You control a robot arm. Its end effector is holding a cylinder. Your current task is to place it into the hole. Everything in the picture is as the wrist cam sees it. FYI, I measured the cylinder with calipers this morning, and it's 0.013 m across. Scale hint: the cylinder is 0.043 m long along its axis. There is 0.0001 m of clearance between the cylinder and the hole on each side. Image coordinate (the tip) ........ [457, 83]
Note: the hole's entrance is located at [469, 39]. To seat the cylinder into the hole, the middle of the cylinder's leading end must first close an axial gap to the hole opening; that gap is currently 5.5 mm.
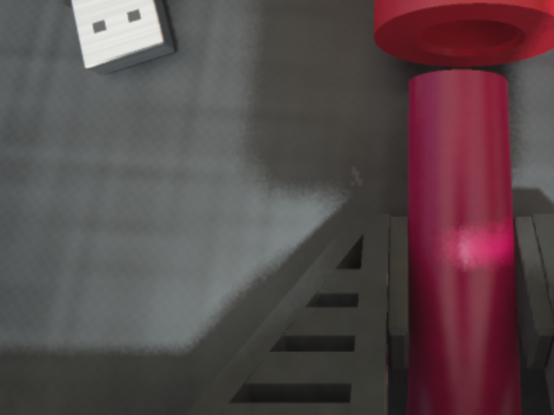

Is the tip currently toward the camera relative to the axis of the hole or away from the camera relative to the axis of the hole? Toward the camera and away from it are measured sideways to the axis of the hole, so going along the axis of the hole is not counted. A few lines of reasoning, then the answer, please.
Tip at [457, 83], hole at [469, 39]
Gap along the axis ≈ 5.5 mm
Pushed straight in, it lands at [456, 43]
Its miss has a component of 3.8 px away from the camera
Scale that way ≈ 2.39 px/mm
Offset = 3.8 / 2.39 = 1.6 mm
Final answer: Away

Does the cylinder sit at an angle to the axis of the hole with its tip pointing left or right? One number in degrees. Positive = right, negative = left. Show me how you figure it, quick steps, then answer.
Tip at [457, 83]
30 mm back along its center line: [462, 326]
If it were straight, that would be at [463, 326]
The difference has a component of 0.8 px left
At about 8.42 px/mm, that's 0.8 / 8.42 = 0.1 mm
Its rear end leans asin(0.1 / 30) = 0° that way
Final answer: 0

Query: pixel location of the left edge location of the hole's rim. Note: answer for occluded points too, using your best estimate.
[419, 41]
